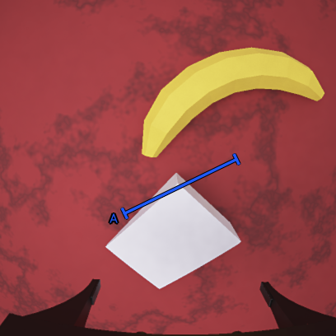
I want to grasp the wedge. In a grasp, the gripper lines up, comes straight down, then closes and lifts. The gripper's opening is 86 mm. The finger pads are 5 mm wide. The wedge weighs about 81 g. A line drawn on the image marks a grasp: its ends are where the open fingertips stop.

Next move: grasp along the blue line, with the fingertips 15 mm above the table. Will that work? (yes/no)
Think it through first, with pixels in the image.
Open fingertips: (124, 213) and (236, 159)
Way in: clear.
The fingers overlap it by 20 mm from their tips.
They only catch its edge, so the first finger pushes it aside.
Answer: no
